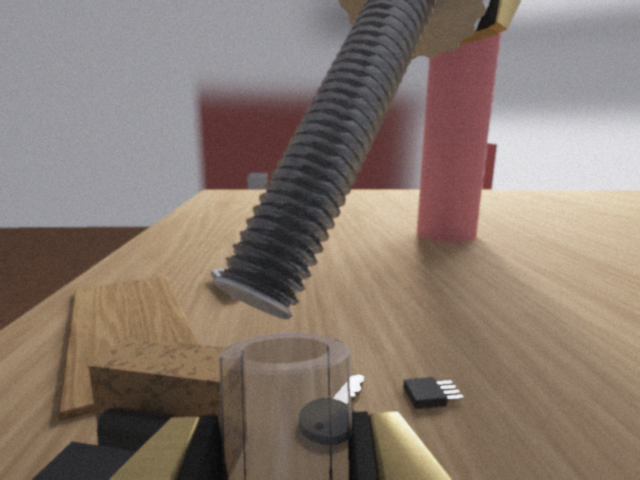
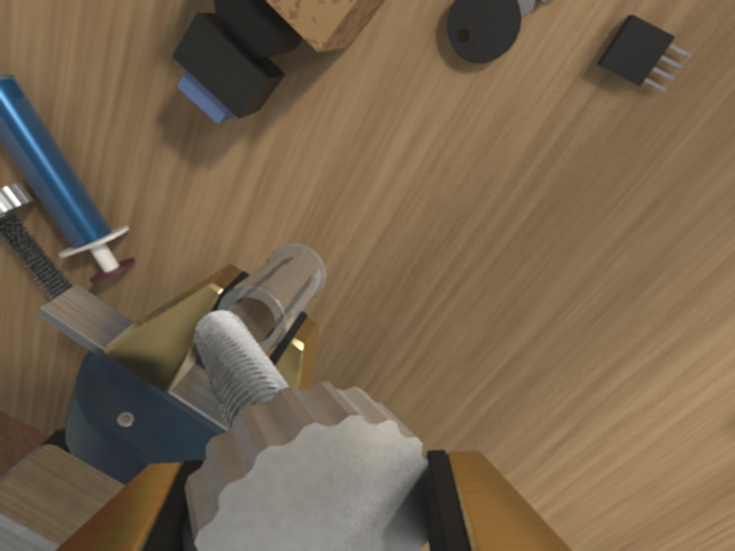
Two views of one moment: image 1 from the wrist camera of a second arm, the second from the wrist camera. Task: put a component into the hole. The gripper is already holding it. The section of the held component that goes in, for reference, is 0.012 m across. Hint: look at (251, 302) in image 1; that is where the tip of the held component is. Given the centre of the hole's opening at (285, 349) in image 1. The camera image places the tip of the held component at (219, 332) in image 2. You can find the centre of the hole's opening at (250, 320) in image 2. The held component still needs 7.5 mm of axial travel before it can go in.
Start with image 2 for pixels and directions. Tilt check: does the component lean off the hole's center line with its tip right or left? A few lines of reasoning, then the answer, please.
Tip at (219, 332)
50 mm back along its center line: (276, 439)
If it were straight, that would be at (72, 473)
The difference has a component of 178.7 px right
At about 6.67 px/mm, that's 178.7 / 6.67 = 26.8 mm
Its back end leans asin(26.8 / 50) = 32° that way, so its tip points left
Answer: Left

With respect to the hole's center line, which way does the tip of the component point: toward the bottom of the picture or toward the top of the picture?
Down

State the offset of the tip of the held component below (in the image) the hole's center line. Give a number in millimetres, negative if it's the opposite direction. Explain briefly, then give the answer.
Tip at (219, 332), hole at (250, 320)
Gap along the axis ≈ 7.5 mm
Pushed straight in, it lands at (231, 321)
Its miss has a component of 1.4 px toward the bottom of the picture
Scale that way ≈ 3.65 px/mm
Offset = 1.4 / 3.65 = 0.4 mm
Answer: +0.4
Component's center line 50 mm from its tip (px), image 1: (383, 41)
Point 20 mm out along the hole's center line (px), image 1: (281, 210)
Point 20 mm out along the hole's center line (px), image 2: (218, 354)
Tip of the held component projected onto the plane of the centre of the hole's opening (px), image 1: (253, 356)

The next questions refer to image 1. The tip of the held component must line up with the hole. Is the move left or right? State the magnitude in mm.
Right, 4.5 mm

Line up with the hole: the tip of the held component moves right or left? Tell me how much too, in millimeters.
Right, 4.5 mm
